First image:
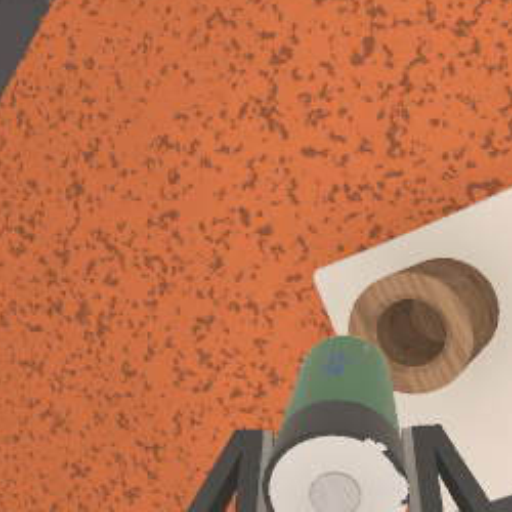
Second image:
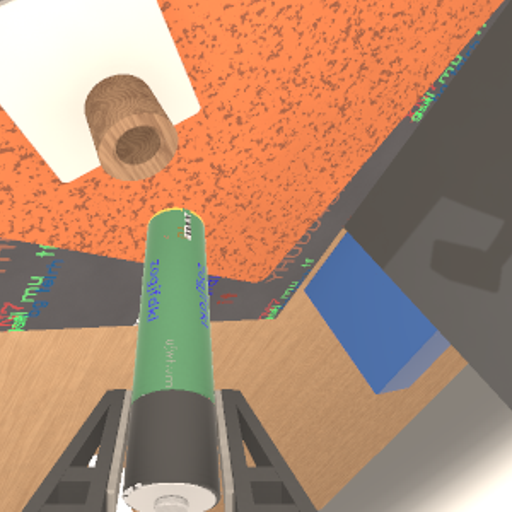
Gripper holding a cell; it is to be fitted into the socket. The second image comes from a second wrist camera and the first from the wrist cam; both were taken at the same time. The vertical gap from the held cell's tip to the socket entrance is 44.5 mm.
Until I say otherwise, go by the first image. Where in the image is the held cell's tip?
(345, 375)
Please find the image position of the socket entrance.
(409, 334)
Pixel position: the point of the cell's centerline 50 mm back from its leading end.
(338, 455)
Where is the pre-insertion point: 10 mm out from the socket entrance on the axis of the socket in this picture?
(397, 342)
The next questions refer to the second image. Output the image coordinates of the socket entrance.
(139, 148)
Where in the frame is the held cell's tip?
(176, 227)
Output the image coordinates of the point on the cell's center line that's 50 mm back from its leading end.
(173, 407)
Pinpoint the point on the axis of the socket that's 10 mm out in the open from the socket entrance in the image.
(146, 163)
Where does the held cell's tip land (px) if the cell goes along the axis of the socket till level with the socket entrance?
(139, 148)
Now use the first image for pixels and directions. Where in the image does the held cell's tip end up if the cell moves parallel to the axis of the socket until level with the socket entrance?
(409, 334)
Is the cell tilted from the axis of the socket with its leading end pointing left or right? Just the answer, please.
Left
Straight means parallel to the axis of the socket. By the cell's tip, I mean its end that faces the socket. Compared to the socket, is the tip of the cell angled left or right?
Left.
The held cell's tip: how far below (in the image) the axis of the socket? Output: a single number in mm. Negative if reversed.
0
